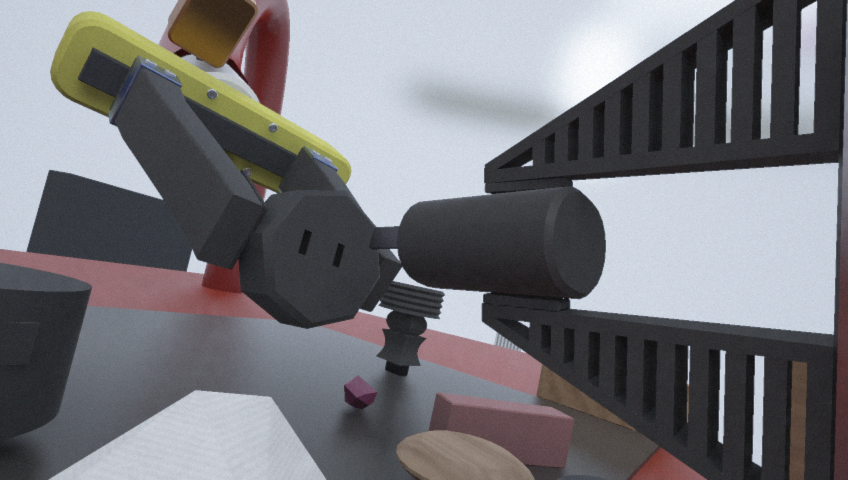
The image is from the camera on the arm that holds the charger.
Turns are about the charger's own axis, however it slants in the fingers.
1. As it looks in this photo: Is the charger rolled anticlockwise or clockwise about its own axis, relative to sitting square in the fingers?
Clockwise
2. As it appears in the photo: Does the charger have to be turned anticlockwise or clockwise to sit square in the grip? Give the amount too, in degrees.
Anticlockwise, 19°
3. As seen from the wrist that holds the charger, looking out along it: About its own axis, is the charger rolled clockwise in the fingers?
Yes
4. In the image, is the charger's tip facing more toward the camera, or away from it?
Away
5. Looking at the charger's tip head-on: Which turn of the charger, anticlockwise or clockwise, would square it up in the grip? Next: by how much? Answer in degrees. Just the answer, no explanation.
Clockwise, 19°
